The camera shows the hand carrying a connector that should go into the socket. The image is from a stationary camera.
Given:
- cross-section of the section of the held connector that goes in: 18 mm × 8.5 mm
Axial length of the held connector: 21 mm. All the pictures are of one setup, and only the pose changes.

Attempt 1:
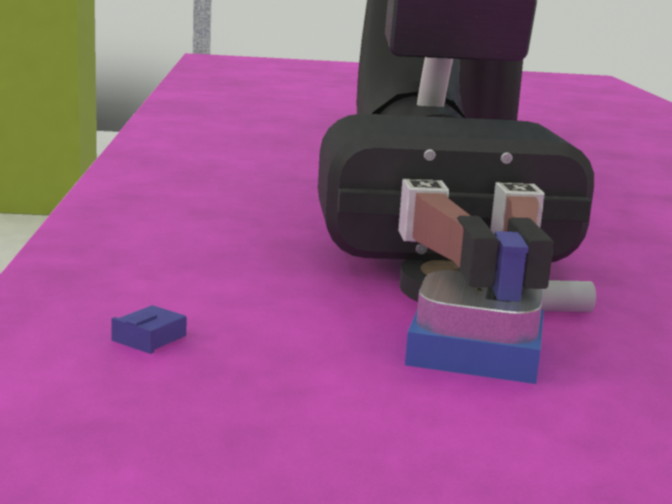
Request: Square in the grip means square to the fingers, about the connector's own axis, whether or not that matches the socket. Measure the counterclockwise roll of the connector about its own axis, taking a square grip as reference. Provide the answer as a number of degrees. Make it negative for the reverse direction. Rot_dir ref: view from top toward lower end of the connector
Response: -5
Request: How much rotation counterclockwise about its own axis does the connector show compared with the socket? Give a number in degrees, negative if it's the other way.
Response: 13
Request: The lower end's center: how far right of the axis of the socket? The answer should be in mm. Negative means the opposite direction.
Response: 2.0
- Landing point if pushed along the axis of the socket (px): (505, 293)

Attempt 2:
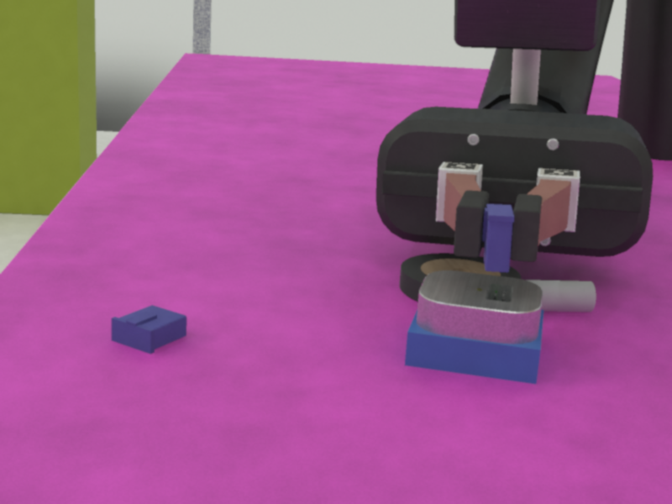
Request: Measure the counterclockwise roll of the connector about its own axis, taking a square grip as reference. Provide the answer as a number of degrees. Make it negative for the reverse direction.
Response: 6
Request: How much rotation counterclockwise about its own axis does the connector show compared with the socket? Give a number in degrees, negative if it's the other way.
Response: 6
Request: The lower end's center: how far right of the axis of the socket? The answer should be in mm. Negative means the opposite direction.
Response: -2.4
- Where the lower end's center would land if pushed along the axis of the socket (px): (493, 292)

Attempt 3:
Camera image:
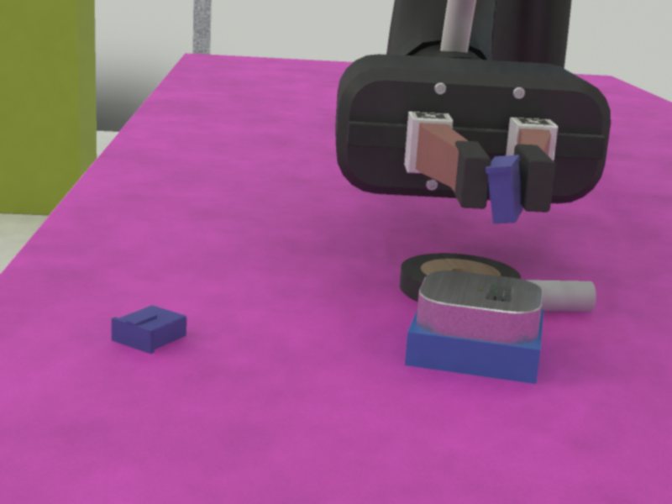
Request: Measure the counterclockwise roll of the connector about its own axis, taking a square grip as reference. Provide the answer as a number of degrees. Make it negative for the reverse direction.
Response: -19
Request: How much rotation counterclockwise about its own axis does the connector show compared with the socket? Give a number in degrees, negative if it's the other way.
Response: -5
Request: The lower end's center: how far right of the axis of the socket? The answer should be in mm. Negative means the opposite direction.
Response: 0.0
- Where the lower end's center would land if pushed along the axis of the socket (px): (499, 290)

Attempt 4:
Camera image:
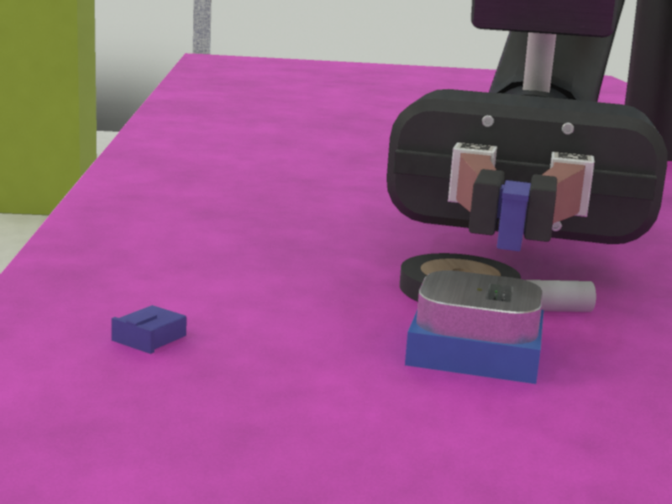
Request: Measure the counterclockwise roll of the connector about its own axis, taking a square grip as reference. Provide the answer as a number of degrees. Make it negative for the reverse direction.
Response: 0
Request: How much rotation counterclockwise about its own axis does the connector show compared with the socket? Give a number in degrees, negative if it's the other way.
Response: 0
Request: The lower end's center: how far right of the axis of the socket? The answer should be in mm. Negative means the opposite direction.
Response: 1.7
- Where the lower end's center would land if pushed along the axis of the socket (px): (504, 293)

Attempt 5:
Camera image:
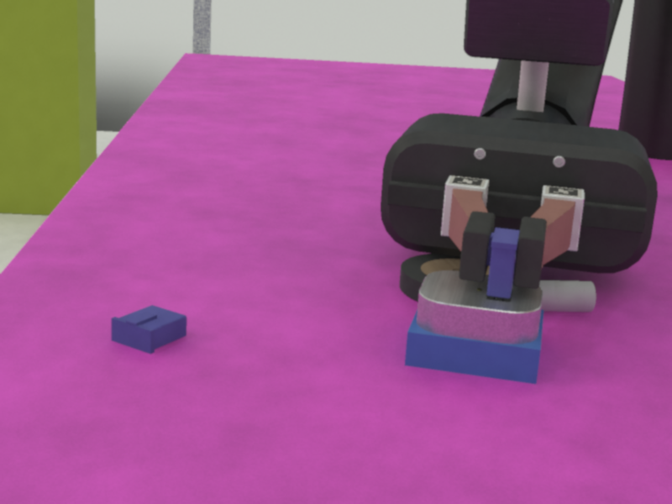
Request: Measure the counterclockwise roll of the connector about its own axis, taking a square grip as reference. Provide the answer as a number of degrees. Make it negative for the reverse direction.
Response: 0
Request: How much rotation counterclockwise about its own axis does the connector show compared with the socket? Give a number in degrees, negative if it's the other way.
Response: 0
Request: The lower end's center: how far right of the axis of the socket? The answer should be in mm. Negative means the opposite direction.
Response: 0.0
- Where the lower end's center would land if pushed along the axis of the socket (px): (499, 292)

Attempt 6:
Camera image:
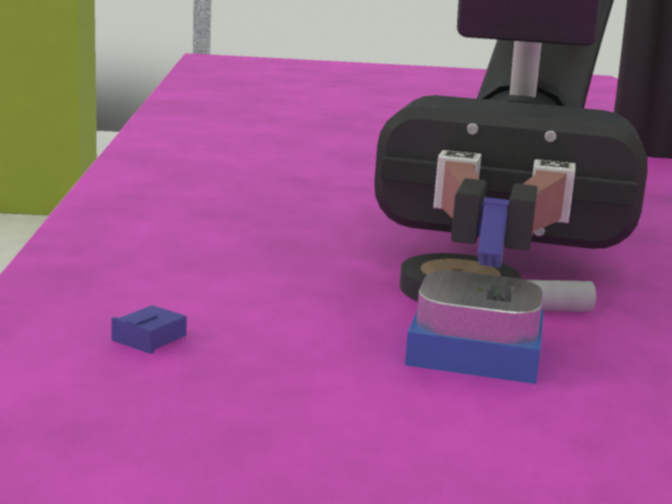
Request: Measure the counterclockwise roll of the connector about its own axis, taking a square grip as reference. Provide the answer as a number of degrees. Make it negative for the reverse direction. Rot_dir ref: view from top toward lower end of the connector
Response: 0
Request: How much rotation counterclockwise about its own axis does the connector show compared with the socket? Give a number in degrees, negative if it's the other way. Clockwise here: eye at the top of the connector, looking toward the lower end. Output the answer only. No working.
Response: 0
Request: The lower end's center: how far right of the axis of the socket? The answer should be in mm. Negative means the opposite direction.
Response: -4.9
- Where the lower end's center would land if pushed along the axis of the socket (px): (486, 291)

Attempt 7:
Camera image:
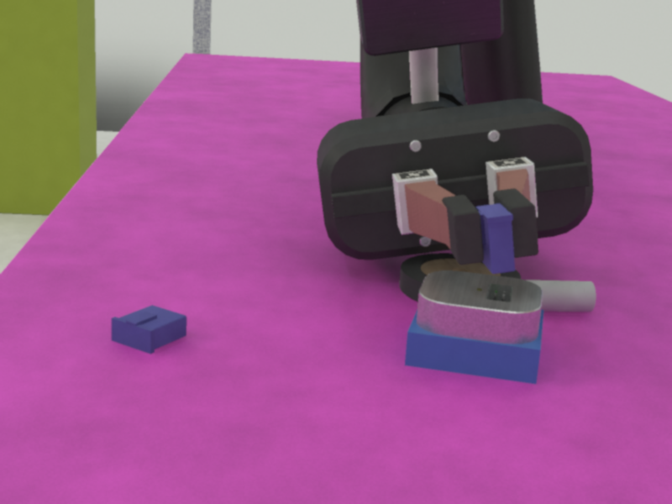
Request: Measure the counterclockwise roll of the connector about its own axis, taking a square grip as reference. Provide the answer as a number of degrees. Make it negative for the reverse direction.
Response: 2
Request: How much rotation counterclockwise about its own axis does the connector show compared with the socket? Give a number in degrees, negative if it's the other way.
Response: 17
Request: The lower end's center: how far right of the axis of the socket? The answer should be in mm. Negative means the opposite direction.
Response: -1.5
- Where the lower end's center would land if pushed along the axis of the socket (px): (494, 296)

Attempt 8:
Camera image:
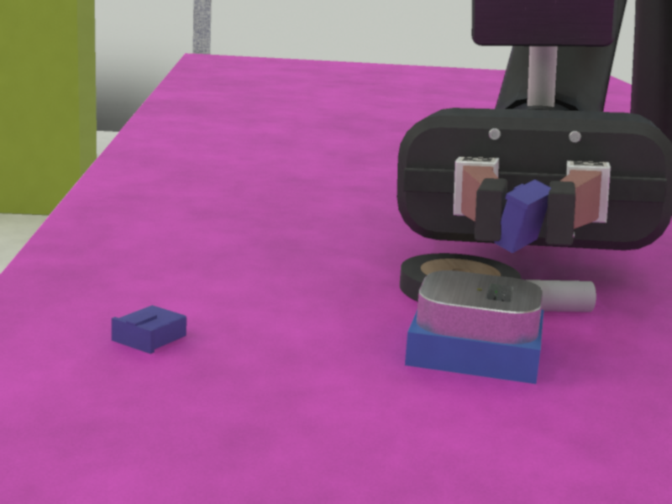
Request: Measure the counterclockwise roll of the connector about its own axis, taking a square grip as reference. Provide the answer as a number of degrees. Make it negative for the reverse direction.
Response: -28
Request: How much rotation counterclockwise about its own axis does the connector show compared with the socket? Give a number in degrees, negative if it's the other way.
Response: -26
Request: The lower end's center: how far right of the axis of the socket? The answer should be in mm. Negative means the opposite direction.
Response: 3.7
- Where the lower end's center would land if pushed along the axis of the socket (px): (509, 291)
